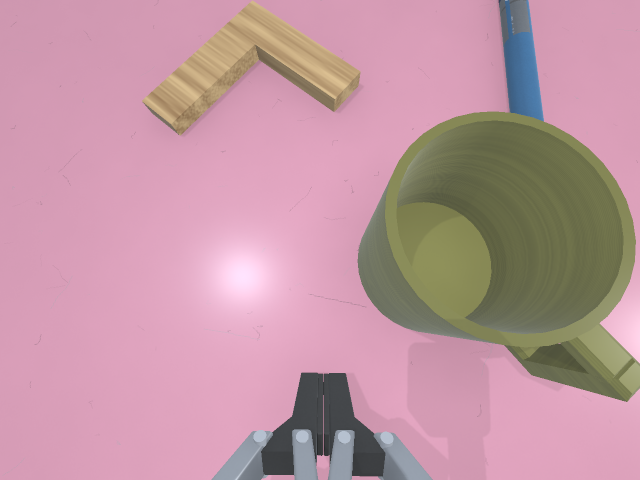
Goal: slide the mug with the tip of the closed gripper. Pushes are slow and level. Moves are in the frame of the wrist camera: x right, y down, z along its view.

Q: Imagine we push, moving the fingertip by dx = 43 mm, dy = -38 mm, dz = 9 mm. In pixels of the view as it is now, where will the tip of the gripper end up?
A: [409, 296]

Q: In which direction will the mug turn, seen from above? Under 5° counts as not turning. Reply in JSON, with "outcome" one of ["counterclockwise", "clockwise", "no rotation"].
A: {"outcome": "no rotation"}
